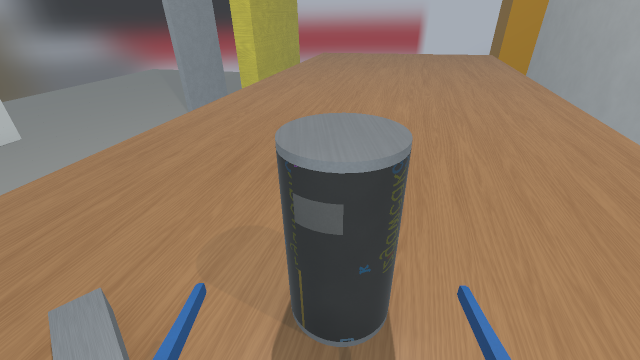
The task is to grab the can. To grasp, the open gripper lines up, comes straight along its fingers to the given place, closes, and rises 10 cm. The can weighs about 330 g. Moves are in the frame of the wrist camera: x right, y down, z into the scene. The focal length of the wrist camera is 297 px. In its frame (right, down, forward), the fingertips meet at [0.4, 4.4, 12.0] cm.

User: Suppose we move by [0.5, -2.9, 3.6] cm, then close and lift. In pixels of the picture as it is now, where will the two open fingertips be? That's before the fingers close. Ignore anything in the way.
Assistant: [241, 207] and [435, 207]

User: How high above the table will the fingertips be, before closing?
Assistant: 8.4 cm

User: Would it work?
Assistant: Yes.

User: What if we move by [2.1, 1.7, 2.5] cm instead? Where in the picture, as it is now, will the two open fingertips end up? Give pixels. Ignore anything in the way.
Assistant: [268, 302] and [478, 305]

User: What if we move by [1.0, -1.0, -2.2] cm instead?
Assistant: [211, 281] and [522, 284]
